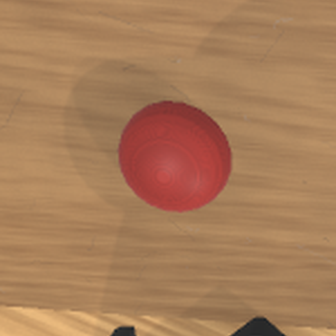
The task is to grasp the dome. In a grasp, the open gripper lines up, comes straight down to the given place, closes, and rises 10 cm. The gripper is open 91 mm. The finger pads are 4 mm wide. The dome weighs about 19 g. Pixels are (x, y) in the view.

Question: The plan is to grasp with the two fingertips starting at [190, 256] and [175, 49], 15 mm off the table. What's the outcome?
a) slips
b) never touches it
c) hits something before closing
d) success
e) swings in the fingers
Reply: a
